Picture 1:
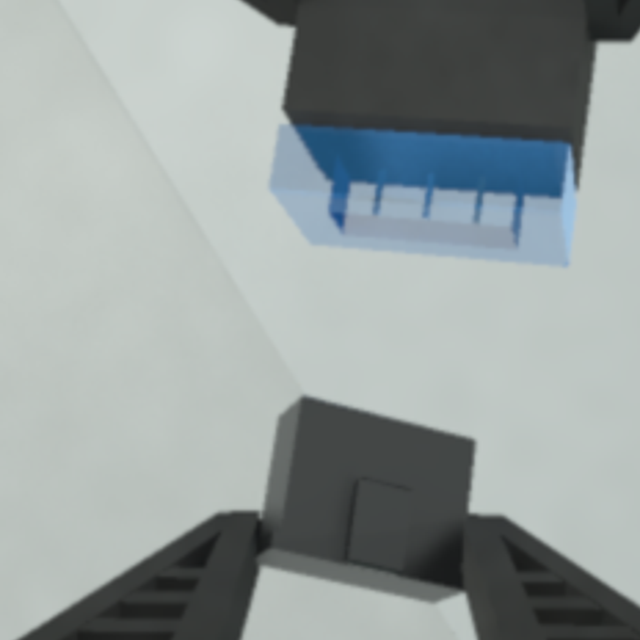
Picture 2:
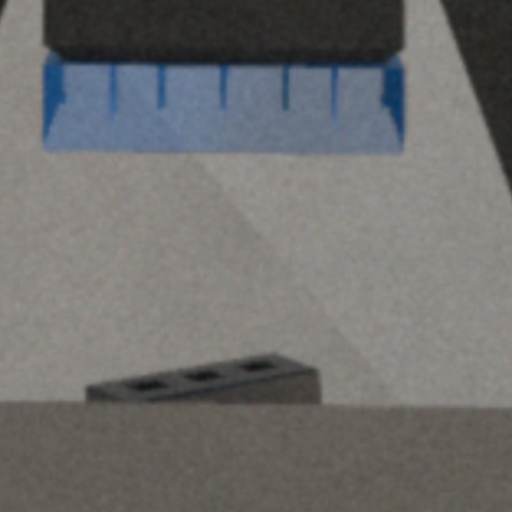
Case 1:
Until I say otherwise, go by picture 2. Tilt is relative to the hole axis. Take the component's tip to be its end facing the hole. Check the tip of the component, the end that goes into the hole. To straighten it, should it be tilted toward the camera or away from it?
Toward the camera
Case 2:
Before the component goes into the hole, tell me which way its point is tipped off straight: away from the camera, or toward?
Away
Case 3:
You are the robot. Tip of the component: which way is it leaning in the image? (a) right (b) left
b
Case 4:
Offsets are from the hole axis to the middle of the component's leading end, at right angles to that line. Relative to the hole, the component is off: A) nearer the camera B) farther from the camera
A
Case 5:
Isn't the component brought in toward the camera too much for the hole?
Yes
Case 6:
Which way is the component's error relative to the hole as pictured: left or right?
Left
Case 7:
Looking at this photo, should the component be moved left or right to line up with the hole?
It should be moved right.
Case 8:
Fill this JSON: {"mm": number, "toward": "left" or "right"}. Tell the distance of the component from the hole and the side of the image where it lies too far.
{"mm": 1.7, "toward": "left"}
